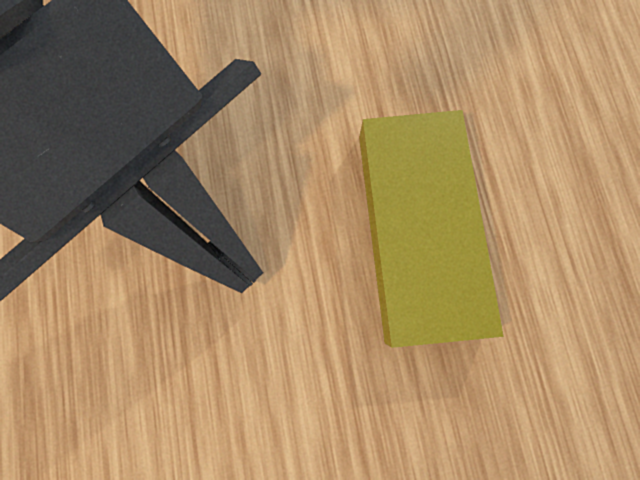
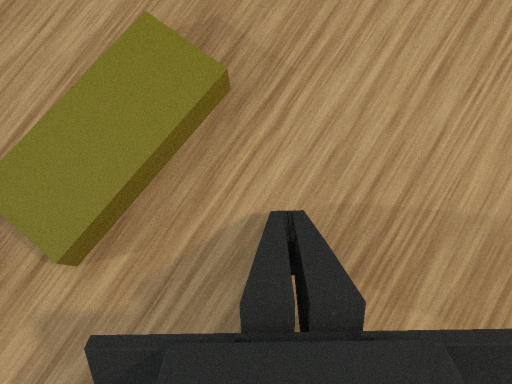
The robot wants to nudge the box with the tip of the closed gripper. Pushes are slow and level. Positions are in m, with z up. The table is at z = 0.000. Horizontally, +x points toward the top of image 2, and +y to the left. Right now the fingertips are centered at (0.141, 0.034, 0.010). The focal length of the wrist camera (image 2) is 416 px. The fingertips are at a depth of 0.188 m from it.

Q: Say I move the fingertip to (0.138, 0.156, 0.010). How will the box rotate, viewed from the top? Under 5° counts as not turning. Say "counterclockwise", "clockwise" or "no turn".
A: clockwise

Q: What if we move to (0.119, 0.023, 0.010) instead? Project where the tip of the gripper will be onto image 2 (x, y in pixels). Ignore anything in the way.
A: (314, 277)

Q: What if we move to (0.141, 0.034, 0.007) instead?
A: (287, 227)
